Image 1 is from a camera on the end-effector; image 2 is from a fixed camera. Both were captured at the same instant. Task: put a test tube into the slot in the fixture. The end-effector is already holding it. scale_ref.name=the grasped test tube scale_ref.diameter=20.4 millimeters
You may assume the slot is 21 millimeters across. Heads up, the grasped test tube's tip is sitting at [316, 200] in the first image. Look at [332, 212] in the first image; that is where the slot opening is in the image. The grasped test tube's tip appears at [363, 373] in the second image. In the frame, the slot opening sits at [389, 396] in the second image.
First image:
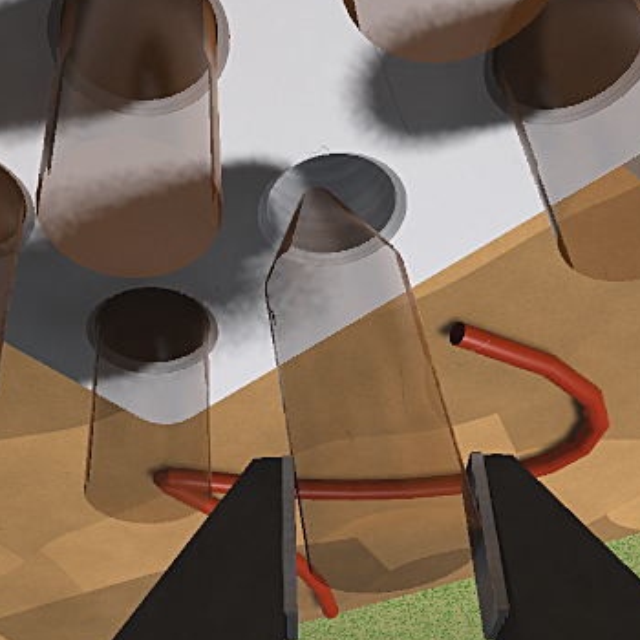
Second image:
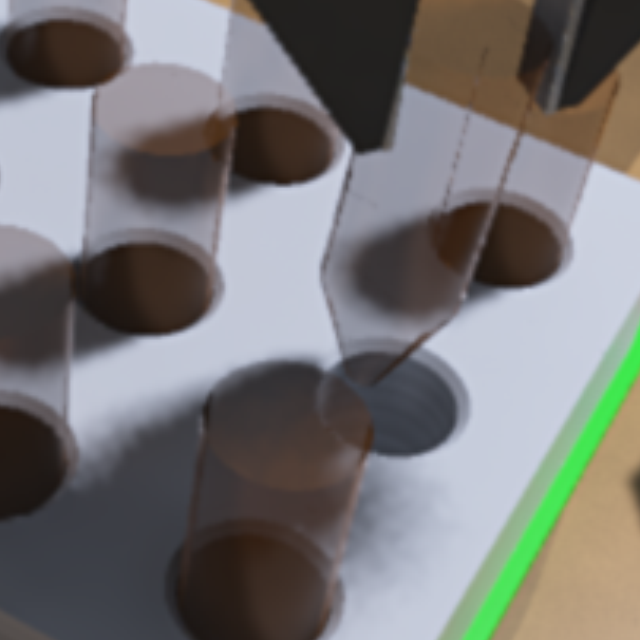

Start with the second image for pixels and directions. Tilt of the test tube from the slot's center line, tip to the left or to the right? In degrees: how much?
3 deg left

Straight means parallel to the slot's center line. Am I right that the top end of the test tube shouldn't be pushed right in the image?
Yes

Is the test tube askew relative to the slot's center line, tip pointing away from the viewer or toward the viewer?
toward

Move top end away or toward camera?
toward

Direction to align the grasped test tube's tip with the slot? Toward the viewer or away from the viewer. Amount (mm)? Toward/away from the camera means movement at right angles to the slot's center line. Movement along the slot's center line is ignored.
1.7 mm toward
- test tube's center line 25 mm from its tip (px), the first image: [342, 317]
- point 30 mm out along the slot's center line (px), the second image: [428, 248]
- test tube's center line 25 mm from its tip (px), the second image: [402, 248]
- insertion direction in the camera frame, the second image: [-0.09, 0.67, 0.74]
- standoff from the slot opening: 1.5 mm
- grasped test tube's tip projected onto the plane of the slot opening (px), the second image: [361, 380]
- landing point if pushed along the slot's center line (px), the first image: [315, 193]
